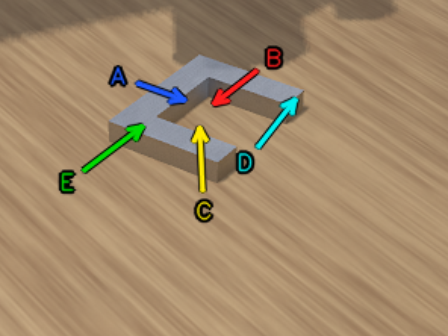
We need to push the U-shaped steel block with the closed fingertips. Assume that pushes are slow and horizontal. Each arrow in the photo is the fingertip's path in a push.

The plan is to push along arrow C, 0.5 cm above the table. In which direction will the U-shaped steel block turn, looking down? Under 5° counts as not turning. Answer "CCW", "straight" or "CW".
CCW
